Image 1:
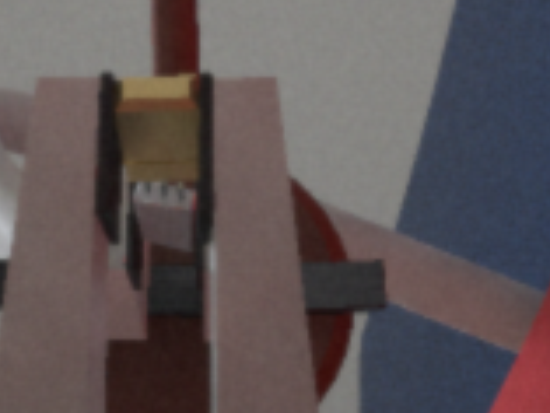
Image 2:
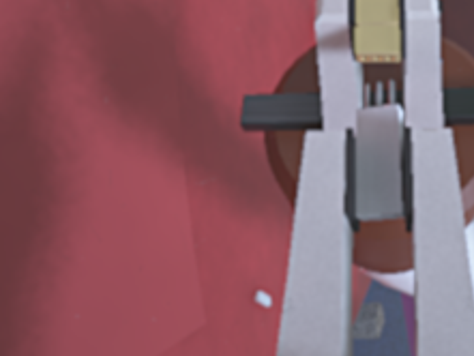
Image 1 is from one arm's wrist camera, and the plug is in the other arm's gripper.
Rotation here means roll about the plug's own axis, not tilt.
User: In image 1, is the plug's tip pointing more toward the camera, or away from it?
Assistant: toward
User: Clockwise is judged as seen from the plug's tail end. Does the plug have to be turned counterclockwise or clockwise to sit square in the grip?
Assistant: clockwise
